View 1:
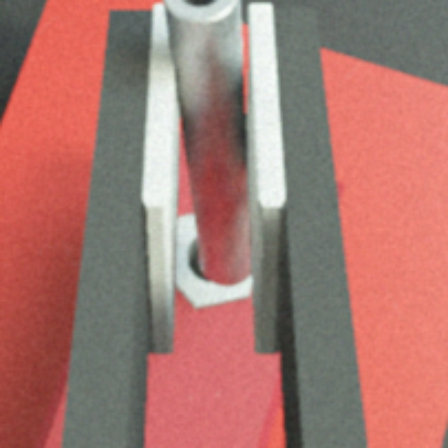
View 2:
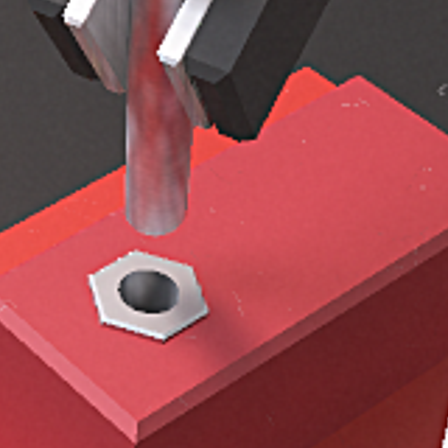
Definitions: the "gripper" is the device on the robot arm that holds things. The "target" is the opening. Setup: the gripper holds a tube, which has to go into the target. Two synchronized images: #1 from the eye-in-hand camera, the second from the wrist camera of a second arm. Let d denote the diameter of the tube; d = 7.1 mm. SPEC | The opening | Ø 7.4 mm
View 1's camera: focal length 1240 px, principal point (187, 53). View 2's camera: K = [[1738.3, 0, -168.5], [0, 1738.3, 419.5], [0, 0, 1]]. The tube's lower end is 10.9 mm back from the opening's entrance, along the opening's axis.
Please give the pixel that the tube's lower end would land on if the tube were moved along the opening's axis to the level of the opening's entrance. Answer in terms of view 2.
(142, 275)

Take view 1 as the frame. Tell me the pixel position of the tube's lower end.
(227, 261)

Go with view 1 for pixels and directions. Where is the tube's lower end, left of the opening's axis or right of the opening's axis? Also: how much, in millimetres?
Right, 1.9 mm

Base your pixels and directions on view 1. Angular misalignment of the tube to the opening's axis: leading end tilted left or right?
Right

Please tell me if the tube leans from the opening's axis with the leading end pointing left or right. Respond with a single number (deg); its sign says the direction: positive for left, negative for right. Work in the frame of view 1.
-3

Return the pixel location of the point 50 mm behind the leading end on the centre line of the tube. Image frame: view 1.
(204, 34)

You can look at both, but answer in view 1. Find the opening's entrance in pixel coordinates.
(213, 256)

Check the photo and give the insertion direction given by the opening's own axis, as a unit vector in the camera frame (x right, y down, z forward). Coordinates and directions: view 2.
[0.00, 0.64, 0.77]

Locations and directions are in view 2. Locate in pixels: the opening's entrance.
(149, 291)

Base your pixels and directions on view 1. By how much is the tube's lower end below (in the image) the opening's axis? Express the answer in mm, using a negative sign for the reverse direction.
+2.0

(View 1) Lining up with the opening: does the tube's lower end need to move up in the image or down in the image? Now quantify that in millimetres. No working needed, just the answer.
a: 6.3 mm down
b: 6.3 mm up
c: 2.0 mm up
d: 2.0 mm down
c

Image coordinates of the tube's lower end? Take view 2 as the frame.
(155, 208)

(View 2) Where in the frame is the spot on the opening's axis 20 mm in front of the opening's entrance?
(173, 165)

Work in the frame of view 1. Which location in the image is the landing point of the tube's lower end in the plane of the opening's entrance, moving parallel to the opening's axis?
(226, 270)

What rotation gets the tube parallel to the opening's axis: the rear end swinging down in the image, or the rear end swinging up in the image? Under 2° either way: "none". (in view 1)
Down

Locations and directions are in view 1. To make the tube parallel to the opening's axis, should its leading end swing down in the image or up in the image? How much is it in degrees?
Up, 19°

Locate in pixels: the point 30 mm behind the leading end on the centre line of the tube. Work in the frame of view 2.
(163, 60)

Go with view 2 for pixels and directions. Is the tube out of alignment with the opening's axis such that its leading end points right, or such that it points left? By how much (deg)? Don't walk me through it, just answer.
Right, 4°
